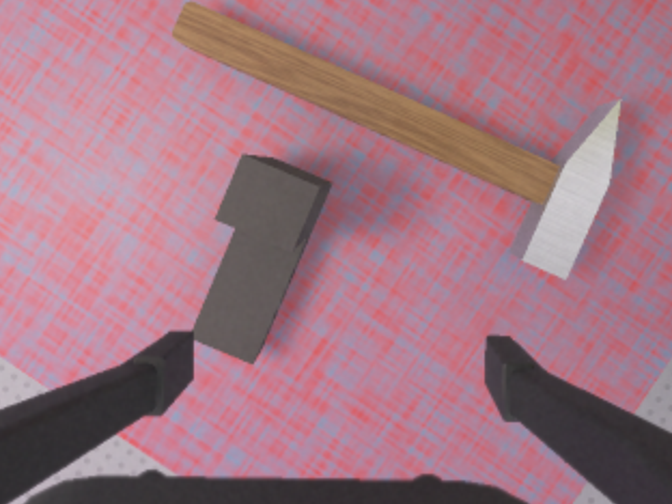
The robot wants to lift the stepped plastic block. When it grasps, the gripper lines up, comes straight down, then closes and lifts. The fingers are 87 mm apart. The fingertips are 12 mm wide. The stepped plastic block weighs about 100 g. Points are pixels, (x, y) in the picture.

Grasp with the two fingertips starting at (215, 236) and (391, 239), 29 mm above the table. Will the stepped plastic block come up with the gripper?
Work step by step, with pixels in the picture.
Way in: clear.
The fingers overlap it by 32 mm from their tips.
They meet a corner or a slope.
That's too steep for friction to hold.
Answer: No.
